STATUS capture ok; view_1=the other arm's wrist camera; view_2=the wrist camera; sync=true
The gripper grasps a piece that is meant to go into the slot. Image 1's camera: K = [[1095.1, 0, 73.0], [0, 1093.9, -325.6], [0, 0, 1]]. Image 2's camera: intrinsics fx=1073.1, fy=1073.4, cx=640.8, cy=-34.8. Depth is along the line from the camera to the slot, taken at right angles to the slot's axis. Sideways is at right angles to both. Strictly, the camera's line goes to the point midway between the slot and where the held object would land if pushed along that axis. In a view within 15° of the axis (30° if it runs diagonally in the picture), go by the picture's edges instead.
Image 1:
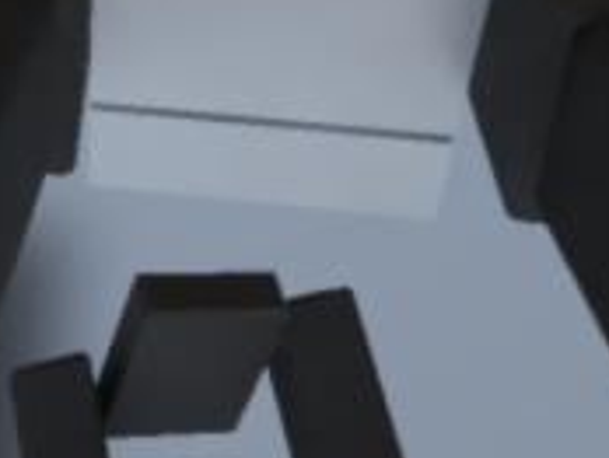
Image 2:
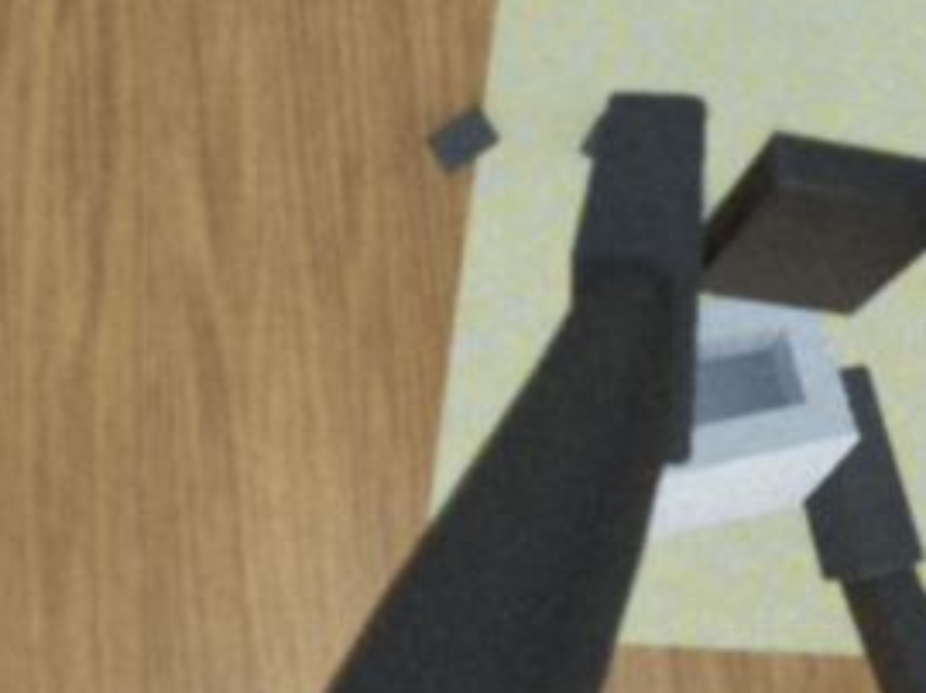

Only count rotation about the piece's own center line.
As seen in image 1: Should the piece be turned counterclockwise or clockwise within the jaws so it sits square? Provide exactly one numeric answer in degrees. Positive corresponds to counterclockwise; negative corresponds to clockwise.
2.3
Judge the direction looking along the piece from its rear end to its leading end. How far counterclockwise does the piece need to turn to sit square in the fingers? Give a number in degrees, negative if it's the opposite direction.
-2.3
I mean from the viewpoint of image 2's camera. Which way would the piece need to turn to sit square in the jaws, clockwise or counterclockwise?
clockwise
